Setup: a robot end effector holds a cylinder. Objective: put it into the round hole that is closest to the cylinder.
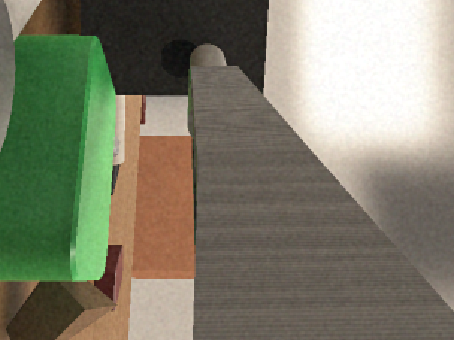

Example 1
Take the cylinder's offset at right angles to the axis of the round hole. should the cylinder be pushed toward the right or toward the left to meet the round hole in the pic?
toward the left

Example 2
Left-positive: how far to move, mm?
8.5 mm

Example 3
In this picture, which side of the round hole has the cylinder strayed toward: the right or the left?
It has strayed toward the right.
